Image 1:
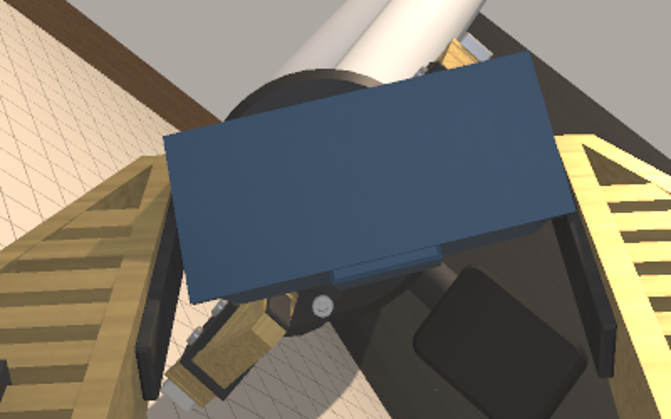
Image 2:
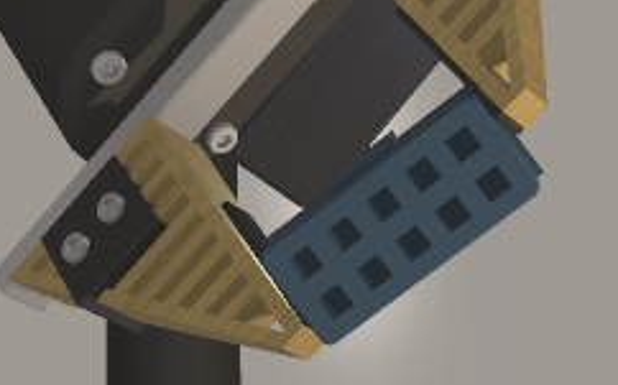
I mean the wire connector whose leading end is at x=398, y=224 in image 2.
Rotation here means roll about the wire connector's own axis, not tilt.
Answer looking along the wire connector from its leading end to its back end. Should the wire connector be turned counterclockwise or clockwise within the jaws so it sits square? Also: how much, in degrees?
10.2° counterclockwise
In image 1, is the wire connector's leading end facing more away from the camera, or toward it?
Away
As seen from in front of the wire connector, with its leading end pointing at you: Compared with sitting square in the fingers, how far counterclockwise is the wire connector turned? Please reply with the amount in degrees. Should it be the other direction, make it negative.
-10.2
